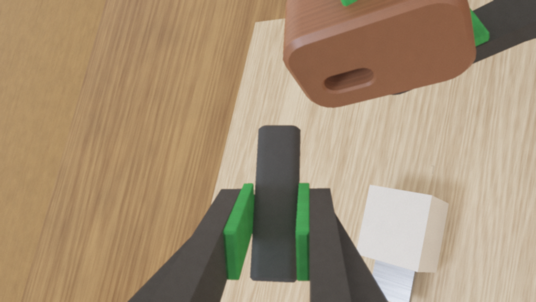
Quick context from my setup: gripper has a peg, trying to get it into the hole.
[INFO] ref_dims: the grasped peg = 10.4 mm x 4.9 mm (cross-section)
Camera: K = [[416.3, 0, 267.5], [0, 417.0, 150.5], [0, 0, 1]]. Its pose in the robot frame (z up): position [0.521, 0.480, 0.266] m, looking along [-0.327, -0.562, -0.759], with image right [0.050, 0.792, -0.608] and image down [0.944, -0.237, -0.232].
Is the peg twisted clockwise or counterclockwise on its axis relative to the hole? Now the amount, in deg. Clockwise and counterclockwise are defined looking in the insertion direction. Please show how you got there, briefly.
Across its tip, its midline runs from (261, 127) to (297, 127)
Matched to the hole, that would run from (263, 130) to (296, 125)
So it's rolled about 22° clockwise
So: Clockwise, 22 degrees
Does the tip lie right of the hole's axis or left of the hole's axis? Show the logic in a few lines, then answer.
Tip at (279, 127), hole at (348, 81)
Gap along the axis ≈ 2.0 mm
Pushed straight in, it lands at (279, 121)
Its miss has a component of 68.0 px left
Scale that way ≈ 4.38 px/mm
Offset = 68.0 / 4.38 = 15.5 mm
So: Left
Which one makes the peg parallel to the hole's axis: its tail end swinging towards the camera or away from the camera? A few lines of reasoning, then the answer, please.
If it were straight, the peg would be seen about 56° from end-on
It's seen about 68° from end-on
Its tail end leans 68 - 56 = 12° away from the camera, so its tip points towards the camera
So: Towards
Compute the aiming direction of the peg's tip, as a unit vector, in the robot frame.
[-1.00, 0.07, -0.06]
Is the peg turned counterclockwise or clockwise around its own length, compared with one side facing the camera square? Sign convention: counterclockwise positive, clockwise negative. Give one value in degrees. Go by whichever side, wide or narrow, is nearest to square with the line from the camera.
5
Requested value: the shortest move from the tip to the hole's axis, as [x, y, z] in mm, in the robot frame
[-1.6, 21.1, 3.9]
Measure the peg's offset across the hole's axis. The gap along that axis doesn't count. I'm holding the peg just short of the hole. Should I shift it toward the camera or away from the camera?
I should shift it toward the camera.
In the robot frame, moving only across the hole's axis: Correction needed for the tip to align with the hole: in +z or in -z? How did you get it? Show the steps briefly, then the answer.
Move right ≈ 15.5 mm, along [0.09, 0.84, -0.53]
Move away from the camera ≈ -14.8 mm, along [0.20, -0.54, -0.82]
z: 15.5 × -0.53 + -14.8 × -0.82 = 3.9 mm
So: +z
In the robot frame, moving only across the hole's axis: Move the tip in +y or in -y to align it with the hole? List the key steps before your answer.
Move right ≈ 15.5 mm, along [0.09, 0.84, -0.53]
Move away from the camera ≈ -14.8 mm, along [0.20, -0.54, -0.82]
y: 15.5 × 0.84 + -14.8 × -0.54 = 21.0 mm
So: +y
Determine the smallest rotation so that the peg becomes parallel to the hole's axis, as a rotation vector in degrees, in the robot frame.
[-1, -9, 6]
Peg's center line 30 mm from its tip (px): (274, 253)
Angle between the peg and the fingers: 54 degrees
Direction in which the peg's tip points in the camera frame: [0.05, -0.94, 0.33]
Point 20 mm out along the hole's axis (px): (352, 164)
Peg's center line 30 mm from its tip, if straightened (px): (272, 248)
